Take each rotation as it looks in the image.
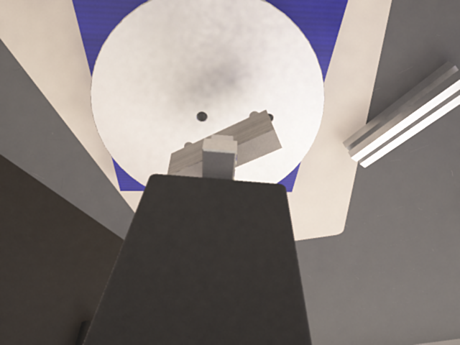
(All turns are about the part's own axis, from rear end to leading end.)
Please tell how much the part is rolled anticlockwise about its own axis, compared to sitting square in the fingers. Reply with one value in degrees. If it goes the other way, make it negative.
29.3
